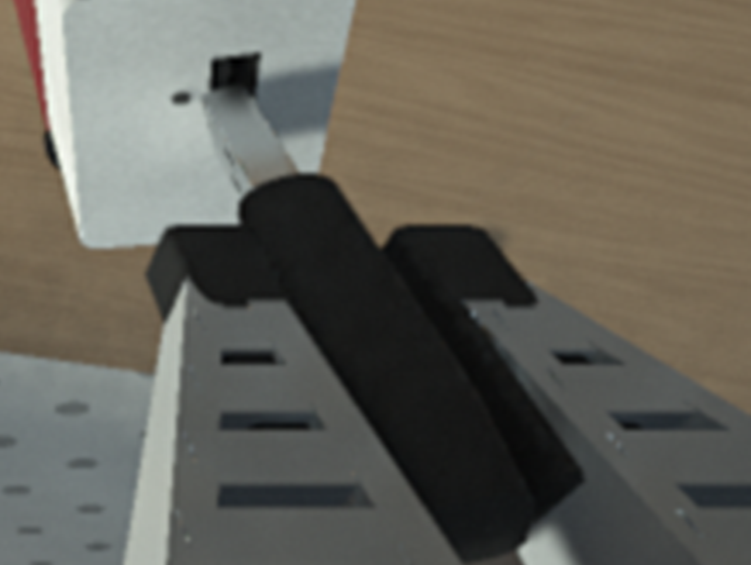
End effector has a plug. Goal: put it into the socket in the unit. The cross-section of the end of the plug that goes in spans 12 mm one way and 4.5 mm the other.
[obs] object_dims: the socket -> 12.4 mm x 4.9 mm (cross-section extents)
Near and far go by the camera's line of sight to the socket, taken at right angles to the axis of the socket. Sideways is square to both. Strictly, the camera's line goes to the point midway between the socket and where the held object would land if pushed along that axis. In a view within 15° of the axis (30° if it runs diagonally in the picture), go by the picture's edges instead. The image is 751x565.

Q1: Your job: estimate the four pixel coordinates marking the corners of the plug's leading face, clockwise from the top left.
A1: (198, 93), (241, 80), (255, 142), (215, 154)
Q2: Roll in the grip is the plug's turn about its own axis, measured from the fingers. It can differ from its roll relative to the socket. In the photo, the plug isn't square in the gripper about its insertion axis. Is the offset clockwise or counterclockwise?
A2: Counterclockwise
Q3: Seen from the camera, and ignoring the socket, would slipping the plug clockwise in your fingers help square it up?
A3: Yes
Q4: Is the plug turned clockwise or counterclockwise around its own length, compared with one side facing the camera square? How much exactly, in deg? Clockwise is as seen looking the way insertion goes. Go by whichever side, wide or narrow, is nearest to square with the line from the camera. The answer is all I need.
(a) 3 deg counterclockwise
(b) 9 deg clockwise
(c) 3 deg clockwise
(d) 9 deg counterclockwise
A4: b
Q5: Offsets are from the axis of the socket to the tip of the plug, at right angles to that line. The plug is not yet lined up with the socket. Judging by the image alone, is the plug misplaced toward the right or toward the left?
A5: Toward the left
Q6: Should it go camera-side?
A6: Yes.
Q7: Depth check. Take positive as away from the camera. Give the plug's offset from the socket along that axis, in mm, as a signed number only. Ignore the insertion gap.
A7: +4.2
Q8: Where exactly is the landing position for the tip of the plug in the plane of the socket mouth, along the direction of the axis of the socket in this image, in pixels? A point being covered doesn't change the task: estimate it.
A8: (226, 115)
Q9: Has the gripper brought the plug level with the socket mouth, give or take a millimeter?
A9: yes
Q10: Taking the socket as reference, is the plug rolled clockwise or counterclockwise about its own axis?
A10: counterclockwise
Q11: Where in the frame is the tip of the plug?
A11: (228, 118)
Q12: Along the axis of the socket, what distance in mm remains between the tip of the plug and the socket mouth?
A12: 0.4 mm
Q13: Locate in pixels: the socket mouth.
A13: (232, 90)
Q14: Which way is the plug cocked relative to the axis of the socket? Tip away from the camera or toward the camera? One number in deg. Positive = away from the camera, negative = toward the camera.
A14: 0
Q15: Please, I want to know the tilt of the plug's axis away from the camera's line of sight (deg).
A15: 59 deg
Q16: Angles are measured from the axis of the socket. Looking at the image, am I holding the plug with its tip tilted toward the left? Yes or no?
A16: Yes
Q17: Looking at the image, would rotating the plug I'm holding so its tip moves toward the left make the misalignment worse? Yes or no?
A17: Yes
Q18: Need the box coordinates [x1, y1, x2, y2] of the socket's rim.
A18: [205, 51, 262, 127]
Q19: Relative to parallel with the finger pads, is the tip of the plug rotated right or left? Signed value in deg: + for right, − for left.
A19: -2
